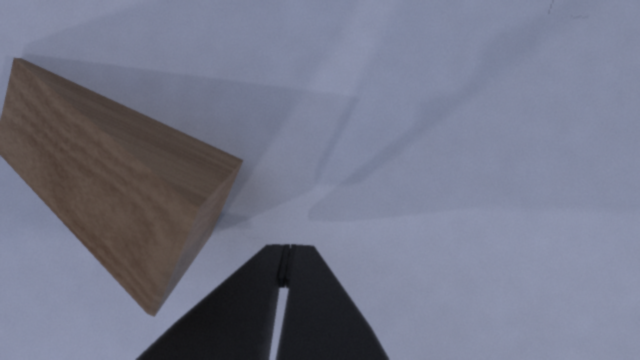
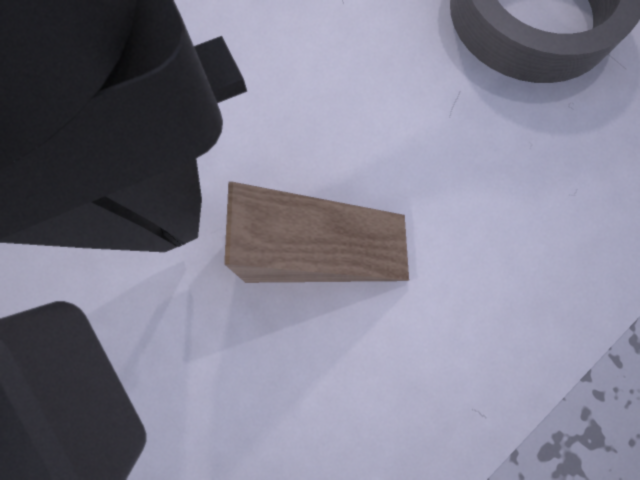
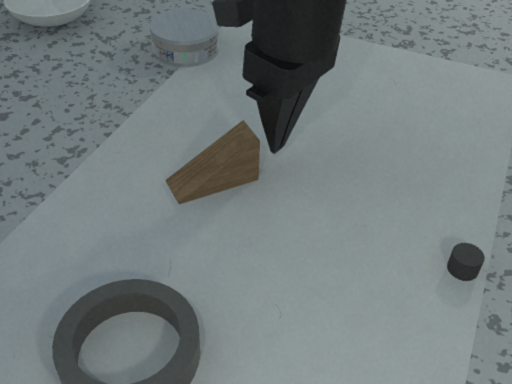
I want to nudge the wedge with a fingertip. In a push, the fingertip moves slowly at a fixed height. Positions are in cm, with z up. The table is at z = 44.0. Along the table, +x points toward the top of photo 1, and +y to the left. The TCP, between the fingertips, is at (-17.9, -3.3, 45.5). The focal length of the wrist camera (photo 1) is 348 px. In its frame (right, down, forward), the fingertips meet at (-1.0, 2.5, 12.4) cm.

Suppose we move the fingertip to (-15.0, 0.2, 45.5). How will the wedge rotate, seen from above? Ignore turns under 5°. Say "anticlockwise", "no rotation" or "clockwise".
anticlockwise

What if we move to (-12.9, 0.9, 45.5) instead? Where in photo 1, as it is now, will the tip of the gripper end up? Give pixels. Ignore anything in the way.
(156, 106)

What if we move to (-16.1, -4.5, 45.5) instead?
(326, 201)
